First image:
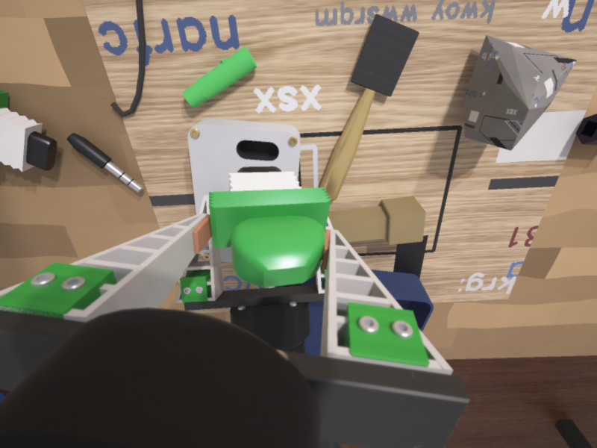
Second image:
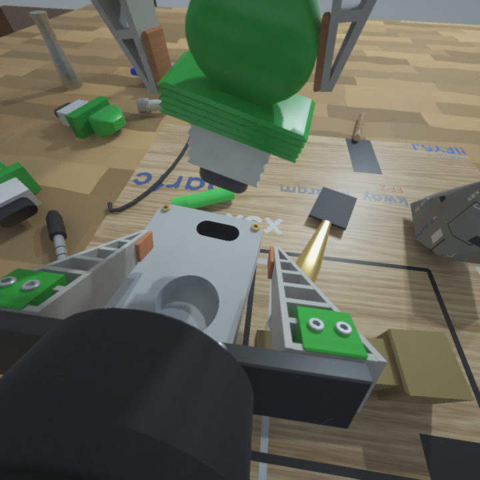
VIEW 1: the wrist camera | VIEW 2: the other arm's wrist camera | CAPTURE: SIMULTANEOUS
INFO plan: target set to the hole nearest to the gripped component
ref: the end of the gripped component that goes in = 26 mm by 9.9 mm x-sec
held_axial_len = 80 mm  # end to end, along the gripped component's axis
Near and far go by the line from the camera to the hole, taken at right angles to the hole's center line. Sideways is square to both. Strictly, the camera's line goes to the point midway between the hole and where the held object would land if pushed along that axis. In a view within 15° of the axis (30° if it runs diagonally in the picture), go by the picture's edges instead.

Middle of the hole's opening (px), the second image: (217, 230)

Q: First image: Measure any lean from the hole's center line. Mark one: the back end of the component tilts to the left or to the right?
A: right

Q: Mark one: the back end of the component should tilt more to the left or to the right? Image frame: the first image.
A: left

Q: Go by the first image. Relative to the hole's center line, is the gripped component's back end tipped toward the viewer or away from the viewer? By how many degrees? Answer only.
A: 3 deg away

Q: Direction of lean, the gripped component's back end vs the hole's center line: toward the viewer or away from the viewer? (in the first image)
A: Away
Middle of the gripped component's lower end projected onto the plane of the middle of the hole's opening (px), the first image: (266, 151)
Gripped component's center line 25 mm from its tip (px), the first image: (265, 197)
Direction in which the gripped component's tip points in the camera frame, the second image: [-0.21, 0.45, 0.87]
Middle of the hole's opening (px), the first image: (257, 150)
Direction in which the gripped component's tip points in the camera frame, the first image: [-0.24, -0.61, 0.76]
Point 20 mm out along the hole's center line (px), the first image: (254, 160)
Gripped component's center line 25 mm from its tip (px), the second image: (231, 143)
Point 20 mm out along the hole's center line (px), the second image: (215, 209)
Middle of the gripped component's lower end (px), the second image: (223, 181)

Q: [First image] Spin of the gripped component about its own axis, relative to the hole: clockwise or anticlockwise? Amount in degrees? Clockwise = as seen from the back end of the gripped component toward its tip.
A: 0 deg
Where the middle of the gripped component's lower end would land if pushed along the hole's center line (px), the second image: (225, 232)
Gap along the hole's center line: 0.0427 m
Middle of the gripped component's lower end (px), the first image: (259, 173)

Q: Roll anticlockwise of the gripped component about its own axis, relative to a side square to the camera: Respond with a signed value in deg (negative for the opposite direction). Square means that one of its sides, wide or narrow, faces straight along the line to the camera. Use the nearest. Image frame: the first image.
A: -13

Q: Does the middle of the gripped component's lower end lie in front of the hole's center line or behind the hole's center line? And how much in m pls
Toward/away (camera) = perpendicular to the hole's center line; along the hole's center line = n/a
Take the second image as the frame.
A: 0.0021 m in front

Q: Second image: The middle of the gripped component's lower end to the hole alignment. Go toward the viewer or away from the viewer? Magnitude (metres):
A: 0.0021 m away
